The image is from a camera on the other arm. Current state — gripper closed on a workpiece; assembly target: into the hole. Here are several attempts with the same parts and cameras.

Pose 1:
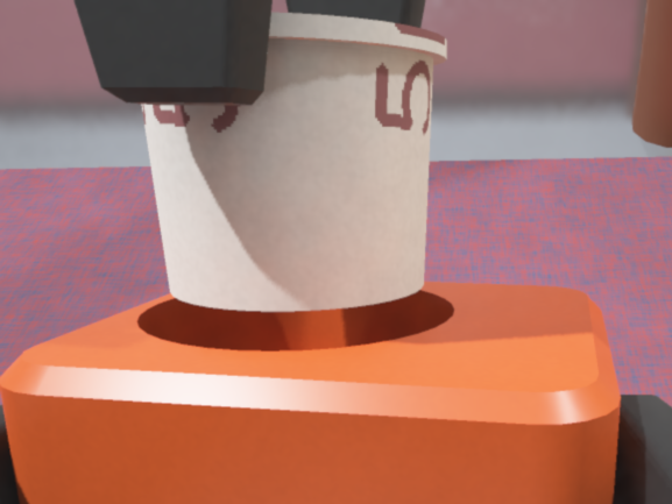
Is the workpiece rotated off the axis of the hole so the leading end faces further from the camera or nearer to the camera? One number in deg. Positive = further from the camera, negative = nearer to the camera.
0.0
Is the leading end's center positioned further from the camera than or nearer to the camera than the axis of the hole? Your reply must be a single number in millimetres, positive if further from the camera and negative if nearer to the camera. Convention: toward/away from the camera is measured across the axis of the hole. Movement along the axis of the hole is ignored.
0.0
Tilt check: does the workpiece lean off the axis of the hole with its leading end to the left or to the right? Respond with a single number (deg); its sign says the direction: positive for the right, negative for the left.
0.0

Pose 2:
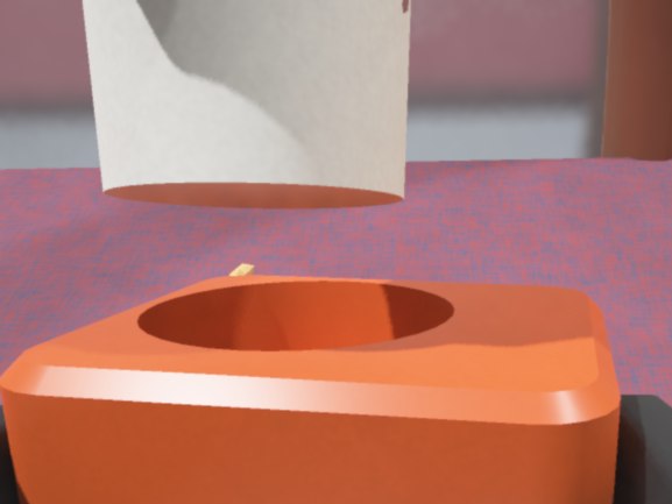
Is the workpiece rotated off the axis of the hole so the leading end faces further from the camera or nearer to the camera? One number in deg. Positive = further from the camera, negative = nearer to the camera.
-9.3
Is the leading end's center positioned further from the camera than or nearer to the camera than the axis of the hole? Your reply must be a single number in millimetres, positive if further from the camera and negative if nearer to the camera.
-9.2
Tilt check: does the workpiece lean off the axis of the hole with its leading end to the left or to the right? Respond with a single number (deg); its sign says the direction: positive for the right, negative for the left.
-1.5

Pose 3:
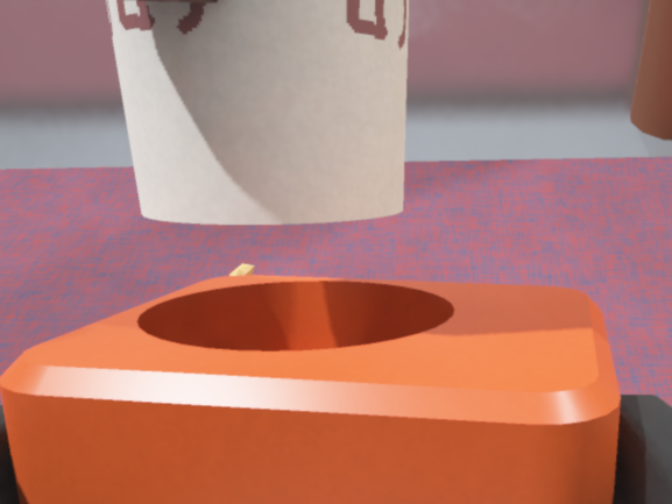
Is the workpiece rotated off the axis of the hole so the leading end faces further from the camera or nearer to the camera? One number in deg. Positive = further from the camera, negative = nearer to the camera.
0.2
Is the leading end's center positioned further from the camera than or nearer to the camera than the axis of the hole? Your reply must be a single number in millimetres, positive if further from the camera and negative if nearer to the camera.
1.0
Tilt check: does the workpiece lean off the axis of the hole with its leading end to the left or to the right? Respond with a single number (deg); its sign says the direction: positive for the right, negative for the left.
0.4
